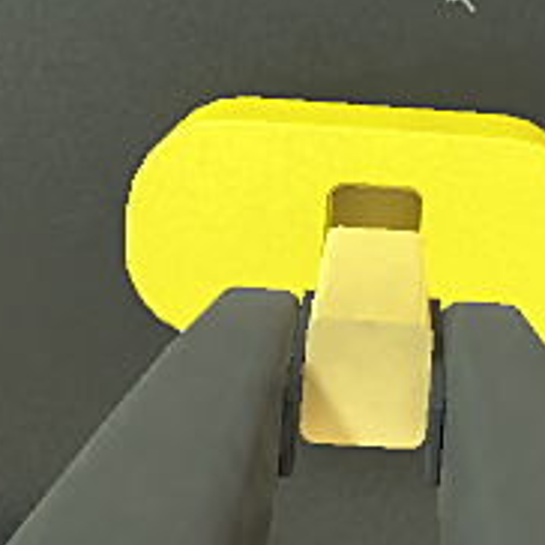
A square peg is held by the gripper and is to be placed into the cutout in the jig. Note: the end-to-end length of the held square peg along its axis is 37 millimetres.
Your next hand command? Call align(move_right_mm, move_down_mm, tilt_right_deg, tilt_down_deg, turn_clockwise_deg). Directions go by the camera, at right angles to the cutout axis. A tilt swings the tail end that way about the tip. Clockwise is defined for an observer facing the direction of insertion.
align(-0.2, 0.0, 0, 0, 0)
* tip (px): (373, 277)
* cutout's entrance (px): (374, 234)
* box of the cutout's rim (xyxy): [324, 185, 424, 283]
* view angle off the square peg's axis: 12°
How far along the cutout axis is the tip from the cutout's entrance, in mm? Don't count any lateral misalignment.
Unclear from nearly end-on: about 7 to 27 mm. A look from the side would help.
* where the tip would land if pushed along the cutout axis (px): (376, 234)
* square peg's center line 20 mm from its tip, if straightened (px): (369, 328)
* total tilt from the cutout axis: 0°
